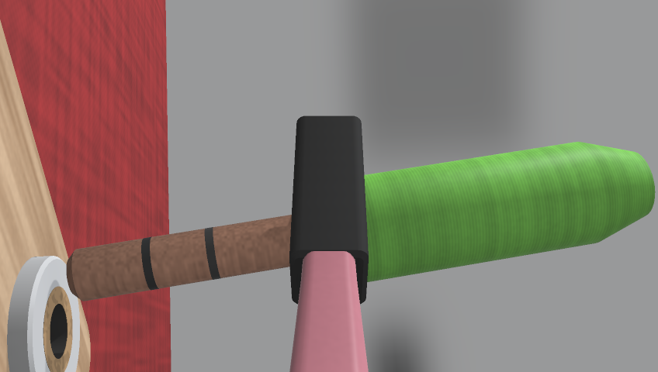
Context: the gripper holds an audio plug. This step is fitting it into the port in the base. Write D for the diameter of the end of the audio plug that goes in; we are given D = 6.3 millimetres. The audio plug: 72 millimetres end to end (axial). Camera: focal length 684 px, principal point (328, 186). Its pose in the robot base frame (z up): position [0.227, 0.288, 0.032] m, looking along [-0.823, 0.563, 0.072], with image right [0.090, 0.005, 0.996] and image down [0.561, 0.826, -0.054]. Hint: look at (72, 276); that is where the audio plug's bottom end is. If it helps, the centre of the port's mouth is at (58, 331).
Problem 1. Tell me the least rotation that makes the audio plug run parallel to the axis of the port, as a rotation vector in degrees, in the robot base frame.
[-4, 4, 0]
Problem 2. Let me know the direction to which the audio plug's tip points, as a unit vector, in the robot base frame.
[0.07, 0.07, -0.99]
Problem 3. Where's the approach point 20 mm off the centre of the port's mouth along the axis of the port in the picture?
(226, 319)
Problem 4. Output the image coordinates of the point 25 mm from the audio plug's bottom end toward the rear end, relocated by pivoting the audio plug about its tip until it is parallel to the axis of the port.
(280, 263)
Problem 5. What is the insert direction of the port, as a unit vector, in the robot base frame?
[0.00, 0.00, -1.00]
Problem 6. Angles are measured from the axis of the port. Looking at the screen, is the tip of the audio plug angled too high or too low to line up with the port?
Too low
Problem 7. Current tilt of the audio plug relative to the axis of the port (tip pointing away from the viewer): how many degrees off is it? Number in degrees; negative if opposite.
0
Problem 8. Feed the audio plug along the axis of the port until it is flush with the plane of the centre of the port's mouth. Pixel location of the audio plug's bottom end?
(55, 277)
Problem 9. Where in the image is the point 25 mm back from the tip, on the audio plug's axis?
(277, 242)
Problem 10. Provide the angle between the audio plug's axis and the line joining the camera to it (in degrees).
74
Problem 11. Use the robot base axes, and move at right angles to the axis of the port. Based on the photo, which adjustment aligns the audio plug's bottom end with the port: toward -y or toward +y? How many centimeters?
0.53 cm +y
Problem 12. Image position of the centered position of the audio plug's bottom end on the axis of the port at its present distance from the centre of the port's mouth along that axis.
(75, 329)
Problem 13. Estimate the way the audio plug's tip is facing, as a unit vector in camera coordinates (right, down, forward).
[-0.98, 0.15, -0.09]
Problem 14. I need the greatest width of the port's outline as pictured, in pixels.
55
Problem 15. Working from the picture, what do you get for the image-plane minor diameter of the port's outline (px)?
18
